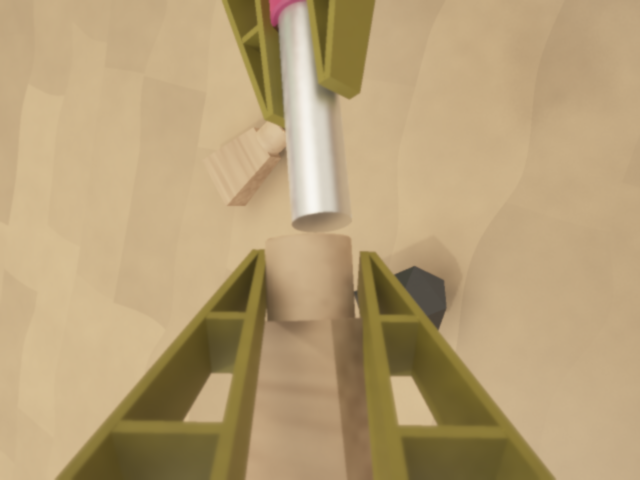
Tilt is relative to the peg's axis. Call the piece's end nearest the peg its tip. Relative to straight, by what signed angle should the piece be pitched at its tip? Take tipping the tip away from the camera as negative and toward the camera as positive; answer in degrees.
-11°

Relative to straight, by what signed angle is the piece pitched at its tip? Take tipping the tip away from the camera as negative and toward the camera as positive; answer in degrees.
+11°

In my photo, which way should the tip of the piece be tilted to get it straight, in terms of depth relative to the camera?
Away from the camera

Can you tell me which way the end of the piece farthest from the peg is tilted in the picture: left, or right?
Left

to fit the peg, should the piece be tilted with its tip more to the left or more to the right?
left

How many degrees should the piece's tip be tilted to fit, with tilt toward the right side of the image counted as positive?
-2°

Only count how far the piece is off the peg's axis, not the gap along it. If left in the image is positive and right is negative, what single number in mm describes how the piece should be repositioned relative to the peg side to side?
-3.1 mm

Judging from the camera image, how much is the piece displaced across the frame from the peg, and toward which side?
3.1 mm toward the left

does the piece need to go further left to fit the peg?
no
